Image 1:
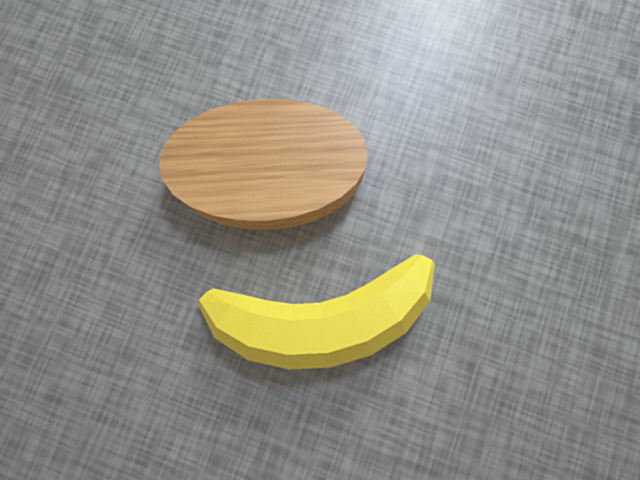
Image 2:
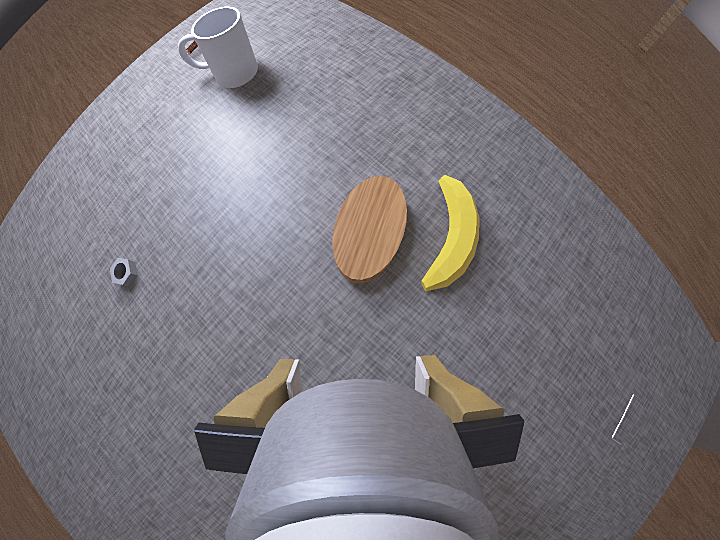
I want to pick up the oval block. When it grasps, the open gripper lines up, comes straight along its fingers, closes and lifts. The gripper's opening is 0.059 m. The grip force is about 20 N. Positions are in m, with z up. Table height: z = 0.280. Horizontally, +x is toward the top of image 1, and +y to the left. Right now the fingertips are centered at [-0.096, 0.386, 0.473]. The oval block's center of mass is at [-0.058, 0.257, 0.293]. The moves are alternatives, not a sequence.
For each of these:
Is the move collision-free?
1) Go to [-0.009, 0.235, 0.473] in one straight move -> Yes
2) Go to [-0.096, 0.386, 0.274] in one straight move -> No
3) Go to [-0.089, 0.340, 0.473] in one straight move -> Yes
